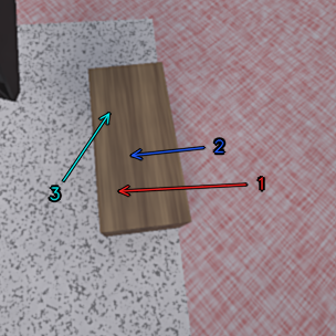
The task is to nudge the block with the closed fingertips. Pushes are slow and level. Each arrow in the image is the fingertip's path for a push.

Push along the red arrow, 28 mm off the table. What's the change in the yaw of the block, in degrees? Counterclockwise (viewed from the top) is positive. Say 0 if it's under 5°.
-38
